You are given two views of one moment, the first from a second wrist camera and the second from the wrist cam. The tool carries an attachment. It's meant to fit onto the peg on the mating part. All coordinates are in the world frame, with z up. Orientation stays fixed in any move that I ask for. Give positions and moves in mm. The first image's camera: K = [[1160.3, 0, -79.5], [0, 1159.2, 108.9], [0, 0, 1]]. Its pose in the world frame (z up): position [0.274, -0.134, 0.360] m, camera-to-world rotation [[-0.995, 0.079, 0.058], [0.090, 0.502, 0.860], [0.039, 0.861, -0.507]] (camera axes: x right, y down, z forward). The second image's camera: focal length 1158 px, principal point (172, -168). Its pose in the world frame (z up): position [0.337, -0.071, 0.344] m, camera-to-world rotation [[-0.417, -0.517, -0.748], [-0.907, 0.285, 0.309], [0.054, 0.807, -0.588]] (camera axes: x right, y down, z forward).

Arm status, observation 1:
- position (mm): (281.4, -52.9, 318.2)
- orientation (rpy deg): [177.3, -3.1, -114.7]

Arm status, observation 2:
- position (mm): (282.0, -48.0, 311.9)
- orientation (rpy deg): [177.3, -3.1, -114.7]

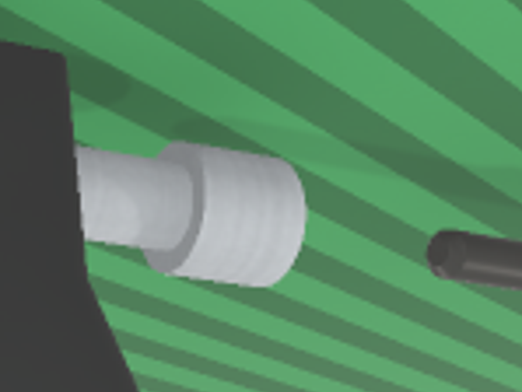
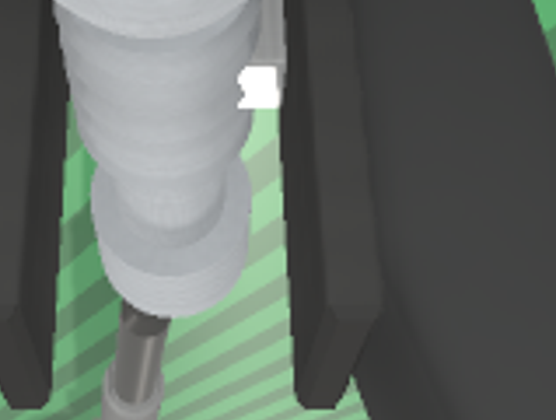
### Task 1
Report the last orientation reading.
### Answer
[177.3, -3.1, -114.7]
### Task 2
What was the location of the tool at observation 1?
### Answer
(281.4, -52.9, 318.2)
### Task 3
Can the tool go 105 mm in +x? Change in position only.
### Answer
(105.0, 0.0, 0.0)
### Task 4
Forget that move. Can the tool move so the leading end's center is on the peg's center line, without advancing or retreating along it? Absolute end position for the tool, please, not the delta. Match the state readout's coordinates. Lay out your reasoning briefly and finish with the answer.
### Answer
Now at (282.0, -48.0, 311.9)
Move by (0.6, 1.1, -0.5)
x: 282.0 + 0.6 = 282.6
y: -48.0 + 1.1 = -46.9
z: 311.9 - 0.5 = 311.4
Final answer: (282.6, -46.9, 311.4)
